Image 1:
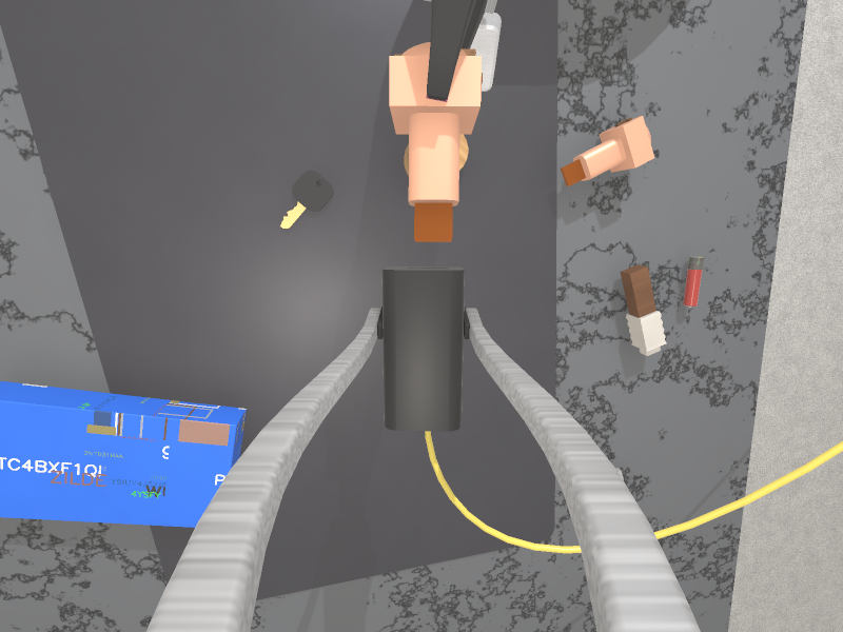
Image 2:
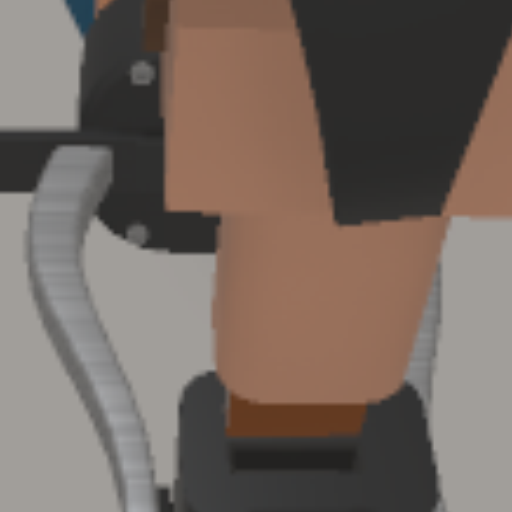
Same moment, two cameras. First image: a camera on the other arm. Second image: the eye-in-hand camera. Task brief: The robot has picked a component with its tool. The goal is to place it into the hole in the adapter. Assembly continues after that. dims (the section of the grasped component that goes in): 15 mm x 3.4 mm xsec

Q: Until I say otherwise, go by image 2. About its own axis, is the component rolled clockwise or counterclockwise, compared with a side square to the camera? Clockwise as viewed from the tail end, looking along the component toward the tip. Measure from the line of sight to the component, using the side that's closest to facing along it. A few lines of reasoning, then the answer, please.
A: Across its tip, its midline runs from (227, 424) to (353, 423)
Square to the camera, that would run from (228, 412) to (354, 436)
So it's rolled about 14° counterclockwise
=> Counterclockwise

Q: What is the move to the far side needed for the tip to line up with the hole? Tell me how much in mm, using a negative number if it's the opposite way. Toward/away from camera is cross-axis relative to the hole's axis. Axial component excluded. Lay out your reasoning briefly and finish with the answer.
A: Image 2: tip at (291, 424), hole at (297, 457)
Image 1: tip at (433, 241), hole at (427, 268)
Let g be the gap along the axis, d the offset away from image 2's camera, and s the offset to the right in image 2
s ≈ -1.3 mm
In image 2 it looks 3.5 mm out along the axis: 0.62 g + 0.79 d + 0.01 s = 3.5
In image 1 it looks 10.4 mm out along the axis: 1.0 g - 0.05 d + 0.01 s = 10.4
Solving: g = 10.2 mm, d = -3.6 mm
=> 3.6
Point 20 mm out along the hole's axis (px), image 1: (428, 216)
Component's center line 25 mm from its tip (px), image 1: (433, 177)
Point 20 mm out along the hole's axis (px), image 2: (317, 344)
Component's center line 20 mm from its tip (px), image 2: (313, 305)
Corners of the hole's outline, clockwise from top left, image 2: (232, 445), (357, 444), (361, 468), (234, 469)
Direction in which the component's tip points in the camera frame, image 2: [-0.13, 0.67, 0.73]
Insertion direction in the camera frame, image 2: [-0.12, 0.70, 0.70]
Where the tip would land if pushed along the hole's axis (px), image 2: (282, 478)
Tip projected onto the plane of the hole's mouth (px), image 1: (432, 267)

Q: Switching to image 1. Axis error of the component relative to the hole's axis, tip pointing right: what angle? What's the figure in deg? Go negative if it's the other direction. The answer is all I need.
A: 0

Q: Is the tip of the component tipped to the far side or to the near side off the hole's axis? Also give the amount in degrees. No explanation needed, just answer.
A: Near side, 3°
